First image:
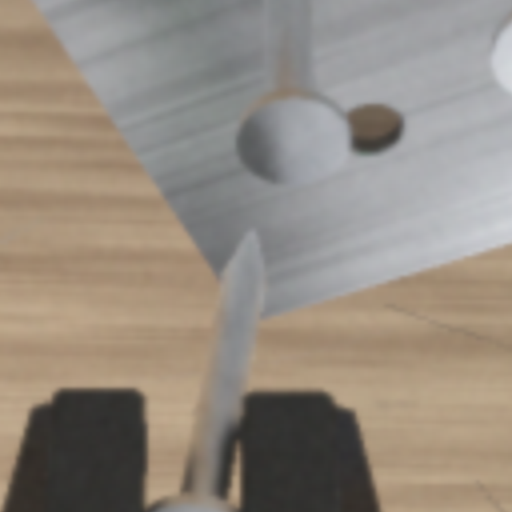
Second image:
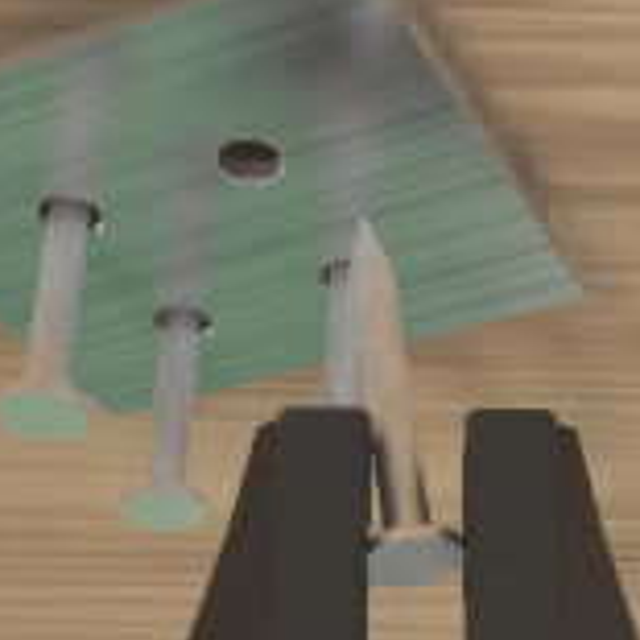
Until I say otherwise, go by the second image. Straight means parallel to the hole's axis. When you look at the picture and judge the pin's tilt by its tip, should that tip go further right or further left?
The tip should go further right.

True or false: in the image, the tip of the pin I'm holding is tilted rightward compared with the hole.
False

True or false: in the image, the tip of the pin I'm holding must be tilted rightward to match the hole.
True

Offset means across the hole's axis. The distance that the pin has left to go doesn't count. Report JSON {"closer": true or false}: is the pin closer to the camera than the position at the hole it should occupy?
{"closer": true}

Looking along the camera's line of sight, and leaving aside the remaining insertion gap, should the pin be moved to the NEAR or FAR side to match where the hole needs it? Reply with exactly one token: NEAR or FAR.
FAR

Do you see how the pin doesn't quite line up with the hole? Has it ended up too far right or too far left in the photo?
It's ended up too far right.

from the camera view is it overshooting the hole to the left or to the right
to the right
